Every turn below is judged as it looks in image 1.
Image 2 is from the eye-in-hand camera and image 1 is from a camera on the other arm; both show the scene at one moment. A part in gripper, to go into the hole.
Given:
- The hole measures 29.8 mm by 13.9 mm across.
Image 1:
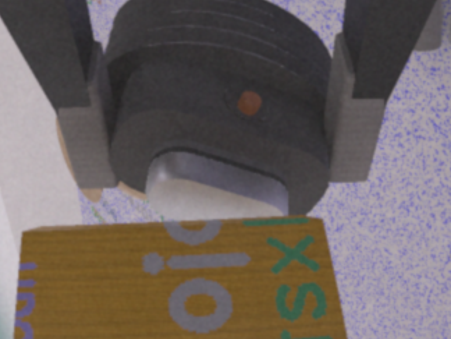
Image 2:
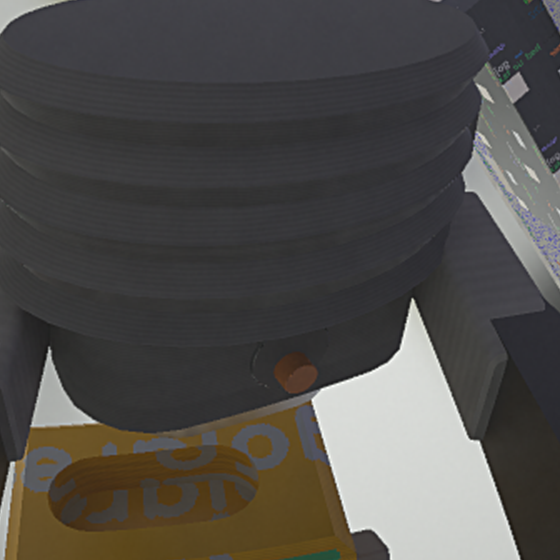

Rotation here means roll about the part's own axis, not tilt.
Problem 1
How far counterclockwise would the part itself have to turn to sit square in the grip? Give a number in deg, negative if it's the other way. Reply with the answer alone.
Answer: 23
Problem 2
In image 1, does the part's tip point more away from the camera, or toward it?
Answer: Toward
